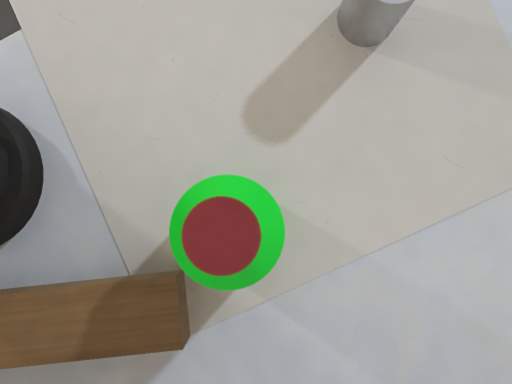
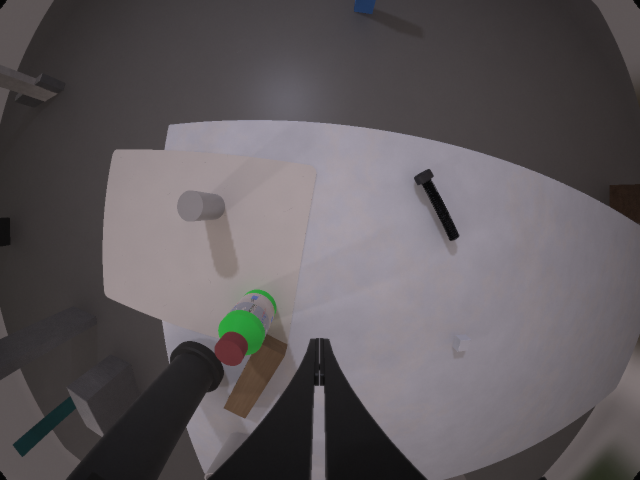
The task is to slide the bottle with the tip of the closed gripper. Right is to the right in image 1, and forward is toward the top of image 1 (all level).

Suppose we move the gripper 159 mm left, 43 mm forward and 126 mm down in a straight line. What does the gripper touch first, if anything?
The bottle
